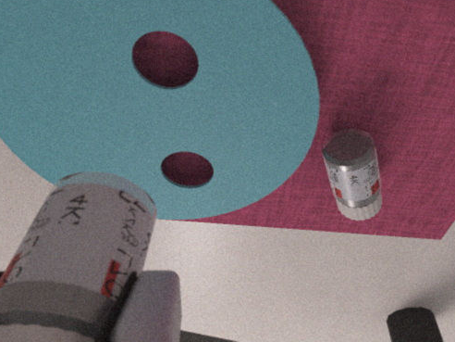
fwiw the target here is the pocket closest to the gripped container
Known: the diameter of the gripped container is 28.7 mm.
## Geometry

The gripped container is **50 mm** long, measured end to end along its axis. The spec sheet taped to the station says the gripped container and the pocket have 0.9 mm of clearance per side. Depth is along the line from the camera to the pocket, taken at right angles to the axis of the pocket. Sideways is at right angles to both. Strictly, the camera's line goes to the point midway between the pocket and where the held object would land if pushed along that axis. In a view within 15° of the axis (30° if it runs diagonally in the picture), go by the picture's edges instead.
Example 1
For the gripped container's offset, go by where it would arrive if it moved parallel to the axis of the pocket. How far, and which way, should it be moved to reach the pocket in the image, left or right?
1.2 mm right
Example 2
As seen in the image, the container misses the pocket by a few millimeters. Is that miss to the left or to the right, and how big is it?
To the left, 1.2 mm
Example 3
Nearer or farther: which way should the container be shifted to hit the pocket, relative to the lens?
Farther
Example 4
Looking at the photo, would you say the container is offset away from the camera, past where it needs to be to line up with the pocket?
No
